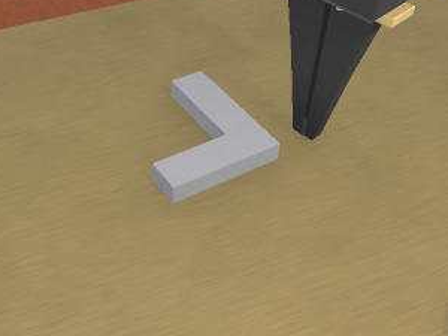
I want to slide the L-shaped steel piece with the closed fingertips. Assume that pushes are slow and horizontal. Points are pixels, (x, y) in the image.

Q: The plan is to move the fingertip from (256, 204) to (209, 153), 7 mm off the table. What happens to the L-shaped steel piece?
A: It slides, and turns clockwise by about 10° (seen from above).
